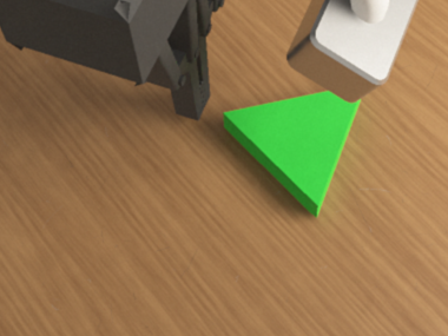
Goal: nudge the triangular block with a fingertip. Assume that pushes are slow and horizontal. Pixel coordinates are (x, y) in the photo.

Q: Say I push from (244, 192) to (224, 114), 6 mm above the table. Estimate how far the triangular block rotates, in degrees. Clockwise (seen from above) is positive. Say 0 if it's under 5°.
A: 17

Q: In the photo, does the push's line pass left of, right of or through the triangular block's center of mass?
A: Left of it

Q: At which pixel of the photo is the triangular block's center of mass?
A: (301, 139)
